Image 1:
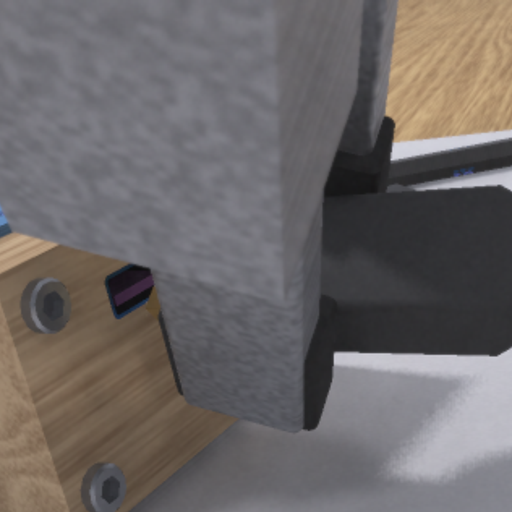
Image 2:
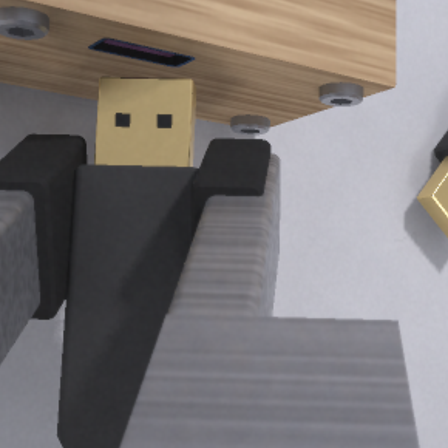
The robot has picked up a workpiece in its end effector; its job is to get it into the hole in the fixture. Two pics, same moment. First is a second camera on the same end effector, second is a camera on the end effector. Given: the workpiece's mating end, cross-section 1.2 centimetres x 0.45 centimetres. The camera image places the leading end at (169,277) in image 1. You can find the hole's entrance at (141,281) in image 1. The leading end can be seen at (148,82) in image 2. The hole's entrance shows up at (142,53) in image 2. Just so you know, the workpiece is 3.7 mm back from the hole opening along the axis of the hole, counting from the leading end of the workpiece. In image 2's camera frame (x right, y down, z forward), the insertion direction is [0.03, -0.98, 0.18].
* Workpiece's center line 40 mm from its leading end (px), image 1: (460,271)
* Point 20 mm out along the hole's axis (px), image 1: (271,278)
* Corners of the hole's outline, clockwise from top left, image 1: (106,280), (165,247), (174,281), (116,316)
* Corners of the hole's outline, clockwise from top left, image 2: (90,47), (106,38), (193,58), (175,66)
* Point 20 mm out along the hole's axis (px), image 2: (133,205)
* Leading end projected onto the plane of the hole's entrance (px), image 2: (150,54)
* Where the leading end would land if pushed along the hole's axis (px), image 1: (147,278)
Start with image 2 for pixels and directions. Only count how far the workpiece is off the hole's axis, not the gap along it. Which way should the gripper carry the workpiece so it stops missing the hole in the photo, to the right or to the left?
It should carry it to the left.
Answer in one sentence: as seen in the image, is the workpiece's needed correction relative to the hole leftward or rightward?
Its needed correction is leftward.
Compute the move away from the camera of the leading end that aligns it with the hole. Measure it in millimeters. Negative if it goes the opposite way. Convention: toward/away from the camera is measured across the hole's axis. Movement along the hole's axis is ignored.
-0.5
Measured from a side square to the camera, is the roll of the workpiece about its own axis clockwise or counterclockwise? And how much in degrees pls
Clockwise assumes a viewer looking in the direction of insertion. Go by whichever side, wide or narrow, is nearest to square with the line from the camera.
Counterclockwise, 10 deg
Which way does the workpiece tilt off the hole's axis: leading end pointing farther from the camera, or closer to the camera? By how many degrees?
0 deg
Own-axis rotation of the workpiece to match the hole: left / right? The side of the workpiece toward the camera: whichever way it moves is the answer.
Right
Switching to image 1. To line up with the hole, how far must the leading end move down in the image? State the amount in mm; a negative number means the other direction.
0.3
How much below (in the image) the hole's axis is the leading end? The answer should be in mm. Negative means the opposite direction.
-0.3
